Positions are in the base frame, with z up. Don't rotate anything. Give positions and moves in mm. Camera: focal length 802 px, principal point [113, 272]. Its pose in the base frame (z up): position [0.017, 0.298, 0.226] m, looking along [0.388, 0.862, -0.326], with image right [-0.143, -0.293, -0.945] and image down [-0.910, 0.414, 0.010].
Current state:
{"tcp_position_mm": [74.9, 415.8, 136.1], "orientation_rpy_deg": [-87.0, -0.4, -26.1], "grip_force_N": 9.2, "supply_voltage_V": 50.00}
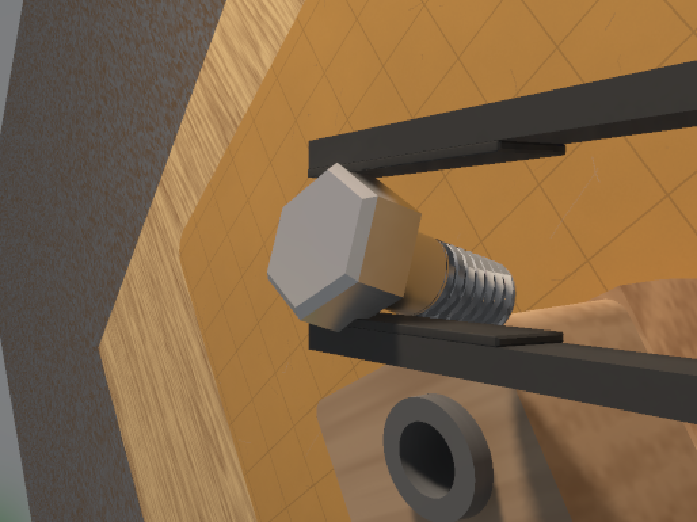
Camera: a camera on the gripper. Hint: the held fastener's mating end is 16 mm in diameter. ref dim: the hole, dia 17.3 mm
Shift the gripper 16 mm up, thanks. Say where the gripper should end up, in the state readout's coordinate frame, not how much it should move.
[74.9, 415.8, 152.1]
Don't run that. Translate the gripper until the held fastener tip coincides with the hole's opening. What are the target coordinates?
[51.3, 452.9, 129.8]
